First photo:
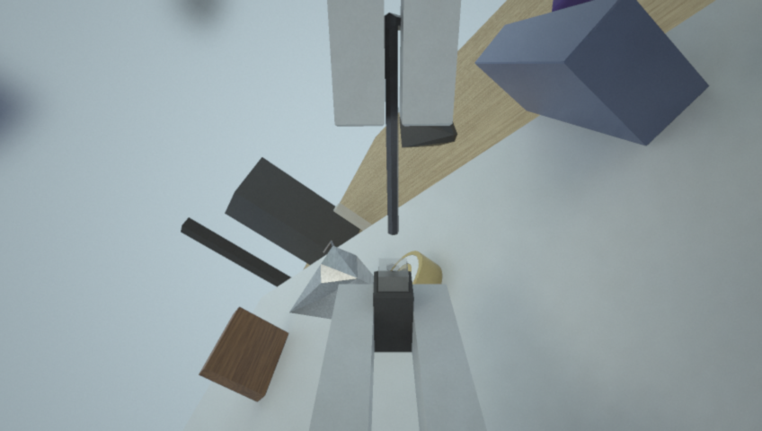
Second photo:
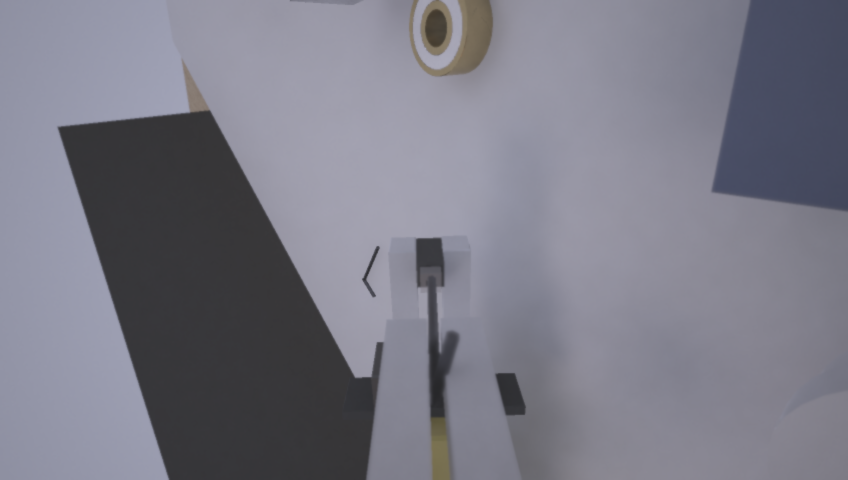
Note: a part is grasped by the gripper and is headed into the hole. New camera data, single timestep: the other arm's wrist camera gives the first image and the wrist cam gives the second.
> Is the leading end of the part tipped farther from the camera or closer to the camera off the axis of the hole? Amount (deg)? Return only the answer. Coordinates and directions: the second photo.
2° farther
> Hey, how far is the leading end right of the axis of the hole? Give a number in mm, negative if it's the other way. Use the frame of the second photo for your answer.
+0.4
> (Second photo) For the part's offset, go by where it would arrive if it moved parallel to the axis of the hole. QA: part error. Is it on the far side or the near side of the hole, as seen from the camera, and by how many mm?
Near side, 6.5 mm
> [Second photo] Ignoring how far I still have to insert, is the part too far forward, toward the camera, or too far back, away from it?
It's too far forward.
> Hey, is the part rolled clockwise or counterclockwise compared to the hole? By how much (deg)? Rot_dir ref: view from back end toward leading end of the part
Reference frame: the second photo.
Can't tell exactly from this view: somewhere between 30° clockwise and 3° counterclockwise. A closer look or another angle would help.
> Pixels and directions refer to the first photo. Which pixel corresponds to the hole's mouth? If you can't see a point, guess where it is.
(393, 267)
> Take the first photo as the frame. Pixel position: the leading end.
(393, 233)
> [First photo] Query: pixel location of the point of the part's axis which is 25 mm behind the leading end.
(392, 146)
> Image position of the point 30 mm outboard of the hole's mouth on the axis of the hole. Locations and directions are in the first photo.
(393, 163)
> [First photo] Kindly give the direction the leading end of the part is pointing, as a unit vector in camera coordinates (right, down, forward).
[0.03, 0.90, 0.44]
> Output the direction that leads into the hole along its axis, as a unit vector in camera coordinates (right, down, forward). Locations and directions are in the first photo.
[0.01, 0.89, 0.46]
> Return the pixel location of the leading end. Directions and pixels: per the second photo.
(431, 278)
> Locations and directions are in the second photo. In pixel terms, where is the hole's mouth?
(430, 283)
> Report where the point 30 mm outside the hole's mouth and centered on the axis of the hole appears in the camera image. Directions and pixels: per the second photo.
(433, 336)
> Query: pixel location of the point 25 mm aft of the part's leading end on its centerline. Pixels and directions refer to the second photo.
(433, 322)
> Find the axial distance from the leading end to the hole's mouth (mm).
7.0
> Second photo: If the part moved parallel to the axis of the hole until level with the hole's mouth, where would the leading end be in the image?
(431, 268)
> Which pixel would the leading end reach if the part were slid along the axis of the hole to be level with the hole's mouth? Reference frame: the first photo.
(393, 253)
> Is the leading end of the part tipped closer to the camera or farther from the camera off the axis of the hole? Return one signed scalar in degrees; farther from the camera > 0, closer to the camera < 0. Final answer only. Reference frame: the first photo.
-1
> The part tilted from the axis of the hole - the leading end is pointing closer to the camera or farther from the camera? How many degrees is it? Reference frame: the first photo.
1° closer
